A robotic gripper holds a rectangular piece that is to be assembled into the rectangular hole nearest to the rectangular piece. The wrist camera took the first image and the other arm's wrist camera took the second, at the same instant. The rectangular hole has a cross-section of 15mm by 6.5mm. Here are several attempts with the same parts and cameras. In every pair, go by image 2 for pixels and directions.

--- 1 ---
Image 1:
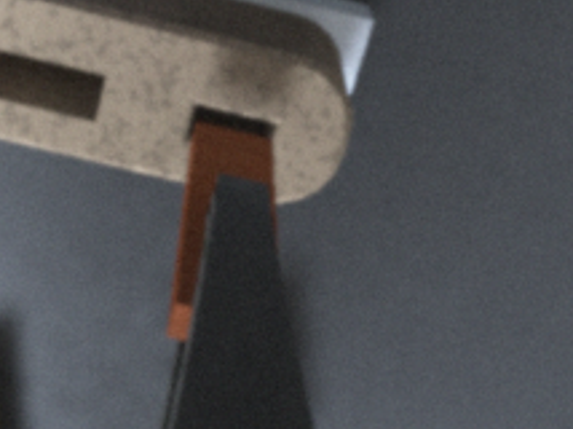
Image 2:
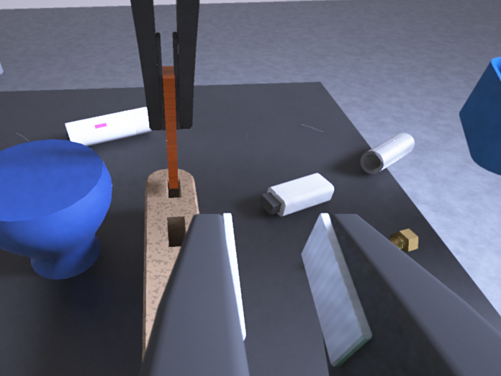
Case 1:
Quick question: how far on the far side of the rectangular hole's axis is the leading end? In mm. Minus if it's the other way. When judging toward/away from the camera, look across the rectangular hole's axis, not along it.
0.0
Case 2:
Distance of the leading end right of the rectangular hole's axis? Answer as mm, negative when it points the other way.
0.0
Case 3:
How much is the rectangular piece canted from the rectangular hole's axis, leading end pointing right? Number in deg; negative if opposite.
0.0
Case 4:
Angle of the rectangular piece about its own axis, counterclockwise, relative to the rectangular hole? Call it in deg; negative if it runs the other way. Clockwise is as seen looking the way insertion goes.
0.0
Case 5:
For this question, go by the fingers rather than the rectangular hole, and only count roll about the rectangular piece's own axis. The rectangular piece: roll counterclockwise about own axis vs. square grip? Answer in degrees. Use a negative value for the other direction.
0.0

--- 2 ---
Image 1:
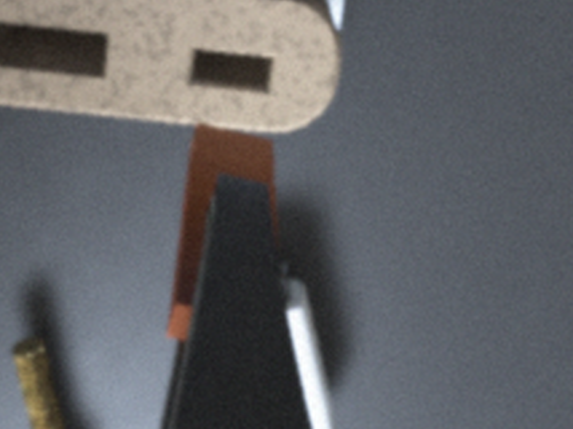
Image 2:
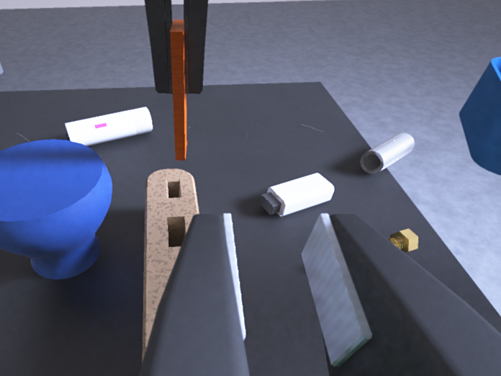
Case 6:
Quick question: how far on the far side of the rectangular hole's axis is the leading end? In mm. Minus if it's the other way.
0.1
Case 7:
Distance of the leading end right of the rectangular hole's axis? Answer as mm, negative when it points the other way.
4.7
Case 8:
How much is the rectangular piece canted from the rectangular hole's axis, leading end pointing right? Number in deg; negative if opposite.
0.1
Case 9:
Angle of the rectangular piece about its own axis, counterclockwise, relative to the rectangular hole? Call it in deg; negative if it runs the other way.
-7.3
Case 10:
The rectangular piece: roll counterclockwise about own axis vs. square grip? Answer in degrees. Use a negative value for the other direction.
0.0

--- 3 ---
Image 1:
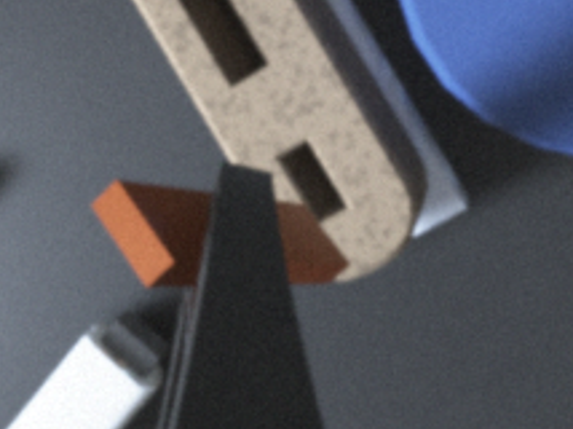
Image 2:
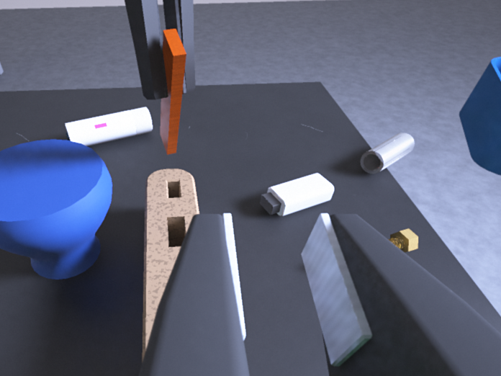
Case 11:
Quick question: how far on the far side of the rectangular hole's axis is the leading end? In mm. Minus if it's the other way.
6.7
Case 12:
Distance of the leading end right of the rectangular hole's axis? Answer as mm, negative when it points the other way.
-1.8
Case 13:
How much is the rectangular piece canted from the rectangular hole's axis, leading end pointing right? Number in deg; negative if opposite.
-4.6
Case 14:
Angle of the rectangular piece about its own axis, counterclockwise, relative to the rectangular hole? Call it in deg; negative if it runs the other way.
14.0
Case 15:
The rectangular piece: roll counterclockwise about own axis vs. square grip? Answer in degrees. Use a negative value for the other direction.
-21.5

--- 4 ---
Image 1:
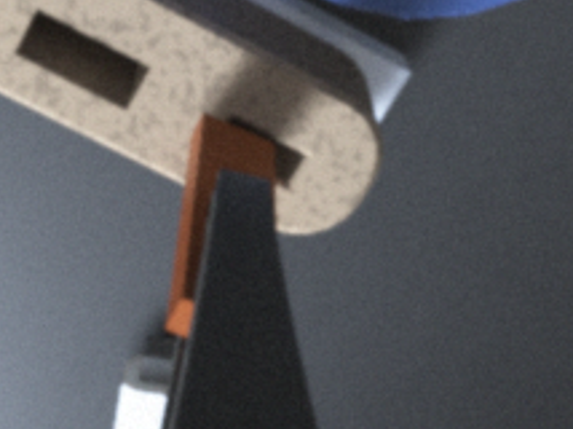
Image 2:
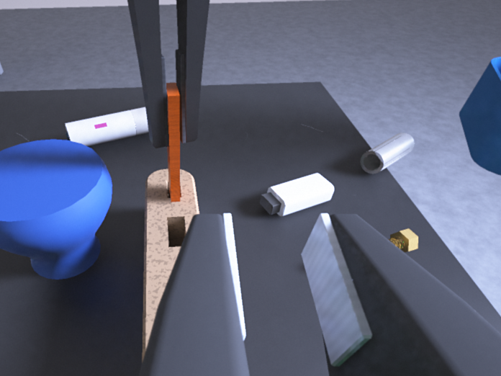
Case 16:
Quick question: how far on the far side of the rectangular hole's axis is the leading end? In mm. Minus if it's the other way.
-5.3
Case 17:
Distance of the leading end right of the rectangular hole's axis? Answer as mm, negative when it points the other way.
0.3
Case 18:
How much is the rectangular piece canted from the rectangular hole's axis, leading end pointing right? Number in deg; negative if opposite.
-1.0
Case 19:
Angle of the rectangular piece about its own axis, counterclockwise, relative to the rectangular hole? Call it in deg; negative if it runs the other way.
3.2
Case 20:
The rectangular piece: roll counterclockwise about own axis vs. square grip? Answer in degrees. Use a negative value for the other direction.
-11.5

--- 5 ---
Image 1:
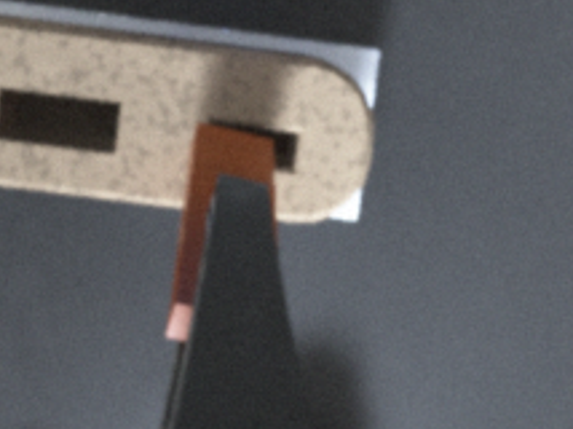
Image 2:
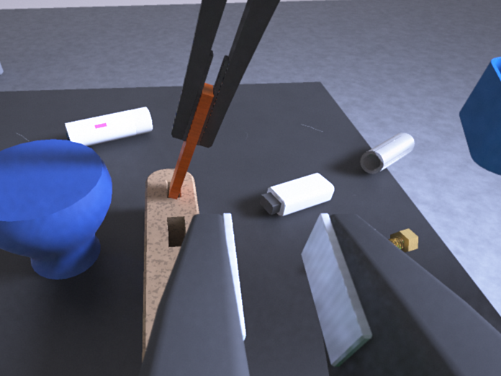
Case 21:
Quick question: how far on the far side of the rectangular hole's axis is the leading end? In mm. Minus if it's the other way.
-4.0
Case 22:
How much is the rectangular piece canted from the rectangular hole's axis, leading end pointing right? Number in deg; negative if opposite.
-17.4
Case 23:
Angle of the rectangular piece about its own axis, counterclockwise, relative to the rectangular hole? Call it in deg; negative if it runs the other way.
-7.2
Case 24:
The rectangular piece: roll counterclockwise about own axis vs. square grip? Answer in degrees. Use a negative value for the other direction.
0.0

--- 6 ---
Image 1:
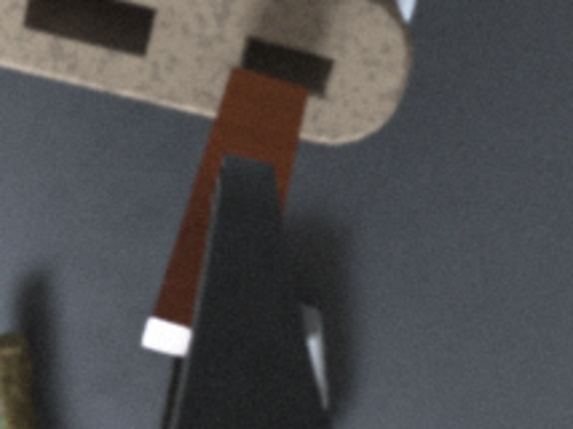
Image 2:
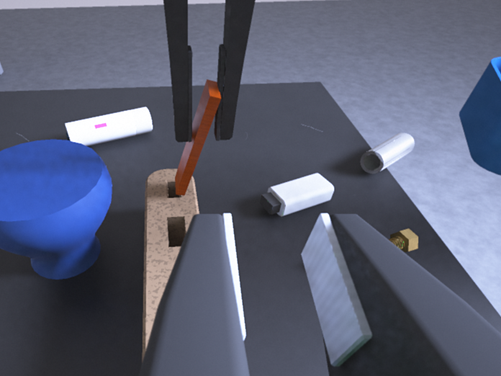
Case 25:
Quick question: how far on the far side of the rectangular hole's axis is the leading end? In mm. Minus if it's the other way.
-2.6
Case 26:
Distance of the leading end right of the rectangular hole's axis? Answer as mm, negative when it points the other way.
3.4
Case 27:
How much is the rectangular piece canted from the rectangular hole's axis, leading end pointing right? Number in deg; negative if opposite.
-15.8
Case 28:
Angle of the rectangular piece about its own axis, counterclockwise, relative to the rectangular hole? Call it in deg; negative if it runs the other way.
0.1
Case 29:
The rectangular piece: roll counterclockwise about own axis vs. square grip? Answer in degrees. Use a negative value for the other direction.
-0.8
